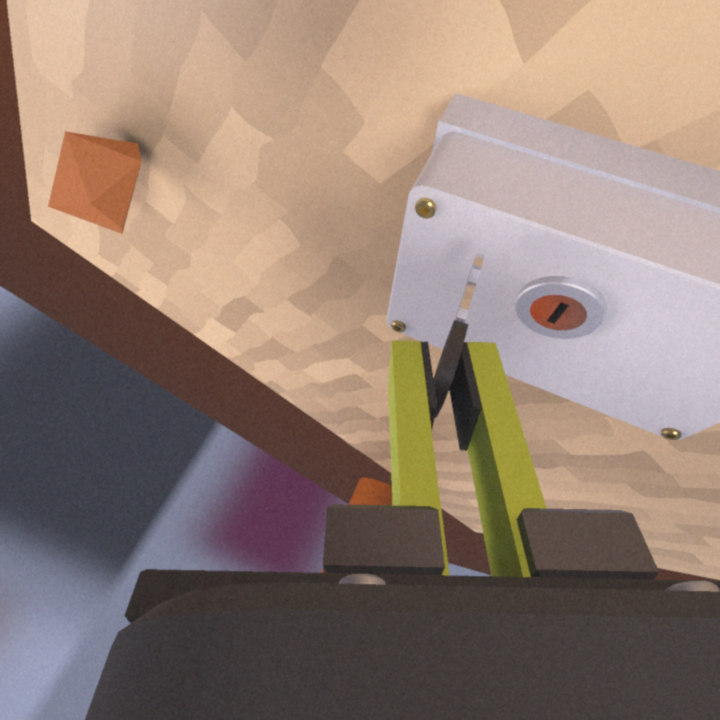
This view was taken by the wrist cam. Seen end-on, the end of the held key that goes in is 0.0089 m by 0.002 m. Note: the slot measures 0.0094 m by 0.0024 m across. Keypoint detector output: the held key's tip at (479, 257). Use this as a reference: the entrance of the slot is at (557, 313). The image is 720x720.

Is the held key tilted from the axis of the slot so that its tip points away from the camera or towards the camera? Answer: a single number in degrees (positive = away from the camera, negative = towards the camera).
-5
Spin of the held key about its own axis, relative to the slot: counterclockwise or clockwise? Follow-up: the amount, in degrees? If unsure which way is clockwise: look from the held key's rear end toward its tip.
1° counterclockwise
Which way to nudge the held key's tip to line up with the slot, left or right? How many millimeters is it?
23.3 mm right
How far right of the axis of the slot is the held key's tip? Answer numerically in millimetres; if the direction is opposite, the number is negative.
-23.3
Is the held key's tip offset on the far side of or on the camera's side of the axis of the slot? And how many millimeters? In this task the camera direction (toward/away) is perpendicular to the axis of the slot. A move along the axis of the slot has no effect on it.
20.5 mm to the camera's side
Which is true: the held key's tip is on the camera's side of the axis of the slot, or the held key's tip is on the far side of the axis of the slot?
camera's side
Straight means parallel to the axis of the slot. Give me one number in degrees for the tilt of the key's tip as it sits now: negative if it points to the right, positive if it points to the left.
+3°
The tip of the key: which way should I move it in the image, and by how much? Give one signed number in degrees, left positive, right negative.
-3°
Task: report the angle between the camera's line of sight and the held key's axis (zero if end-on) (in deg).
49
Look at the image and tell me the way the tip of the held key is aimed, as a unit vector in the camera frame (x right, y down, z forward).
[0.34, -0.85, 0.39]
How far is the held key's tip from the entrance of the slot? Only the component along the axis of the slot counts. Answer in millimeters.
6.6 mm
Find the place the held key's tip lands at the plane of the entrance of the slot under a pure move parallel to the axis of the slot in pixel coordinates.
(486, 239)
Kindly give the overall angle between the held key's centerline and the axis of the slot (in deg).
6
